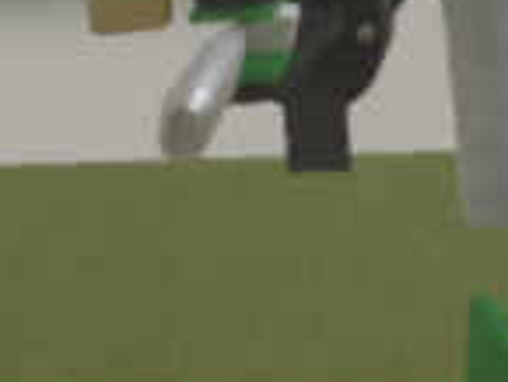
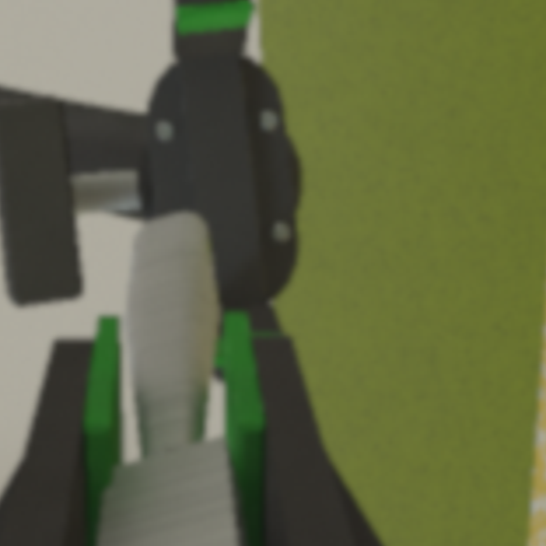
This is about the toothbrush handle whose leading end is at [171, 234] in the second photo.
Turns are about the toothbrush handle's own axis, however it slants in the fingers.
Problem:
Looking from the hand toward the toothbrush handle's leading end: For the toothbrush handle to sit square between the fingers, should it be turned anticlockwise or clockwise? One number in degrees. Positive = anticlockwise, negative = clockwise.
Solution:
-16
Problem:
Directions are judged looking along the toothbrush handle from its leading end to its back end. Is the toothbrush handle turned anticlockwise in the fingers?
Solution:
no
